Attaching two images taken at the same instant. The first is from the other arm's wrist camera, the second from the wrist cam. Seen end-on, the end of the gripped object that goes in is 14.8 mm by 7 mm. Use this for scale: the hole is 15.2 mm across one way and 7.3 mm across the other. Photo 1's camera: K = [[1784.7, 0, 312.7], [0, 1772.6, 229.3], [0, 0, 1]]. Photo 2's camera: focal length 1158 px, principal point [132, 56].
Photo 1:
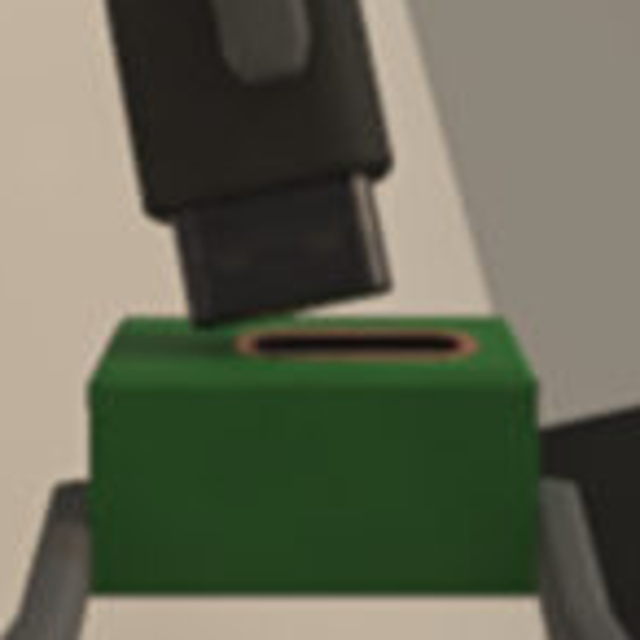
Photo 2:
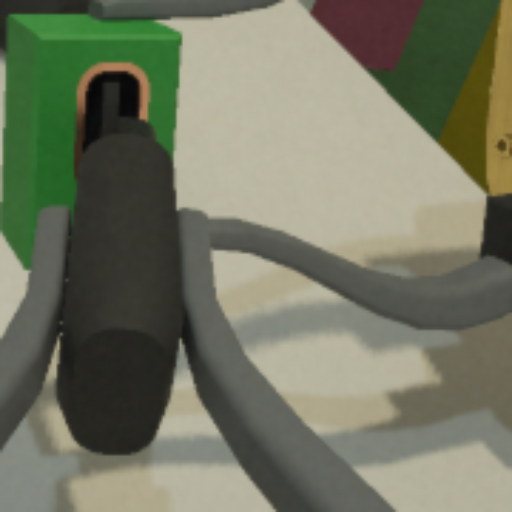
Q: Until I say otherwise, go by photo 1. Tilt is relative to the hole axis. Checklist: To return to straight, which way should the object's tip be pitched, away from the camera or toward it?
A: The tip should be pitched 18° away from the camera.
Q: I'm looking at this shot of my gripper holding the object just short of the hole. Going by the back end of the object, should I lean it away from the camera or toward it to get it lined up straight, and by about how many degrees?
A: Toward the camera, 18°
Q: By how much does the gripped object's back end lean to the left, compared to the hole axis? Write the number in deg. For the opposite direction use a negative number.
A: 11
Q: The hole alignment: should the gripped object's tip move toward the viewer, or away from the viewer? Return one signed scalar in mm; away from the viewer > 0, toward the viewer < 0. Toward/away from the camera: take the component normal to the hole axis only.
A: 1.0
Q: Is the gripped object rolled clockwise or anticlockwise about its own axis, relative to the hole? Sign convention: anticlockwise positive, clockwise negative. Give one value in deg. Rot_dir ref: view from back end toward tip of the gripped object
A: -2
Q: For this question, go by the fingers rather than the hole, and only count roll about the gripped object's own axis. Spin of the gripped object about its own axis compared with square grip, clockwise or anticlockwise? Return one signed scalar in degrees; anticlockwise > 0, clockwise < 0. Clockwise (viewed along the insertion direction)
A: -6
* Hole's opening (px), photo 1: [356, 343]
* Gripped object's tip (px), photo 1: [293, 310]
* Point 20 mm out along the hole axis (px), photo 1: [357, 69]
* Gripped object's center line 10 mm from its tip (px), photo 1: [266, 176]
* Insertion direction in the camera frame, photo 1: [0.00, 0.99, 0.16]
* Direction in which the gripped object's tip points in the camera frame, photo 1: [0.19, 0.97, -0.15]
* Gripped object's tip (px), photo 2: [123, 169]
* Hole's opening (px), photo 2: [111, 129]
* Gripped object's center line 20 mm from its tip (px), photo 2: [121, 253]
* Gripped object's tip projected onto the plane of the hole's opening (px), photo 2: [116, 163]
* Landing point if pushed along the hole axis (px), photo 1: [293, 346]
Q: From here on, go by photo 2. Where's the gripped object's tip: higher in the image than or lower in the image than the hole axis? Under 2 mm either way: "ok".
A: Lower
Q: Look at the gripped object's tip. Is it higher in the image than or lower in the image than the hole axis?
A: Lower
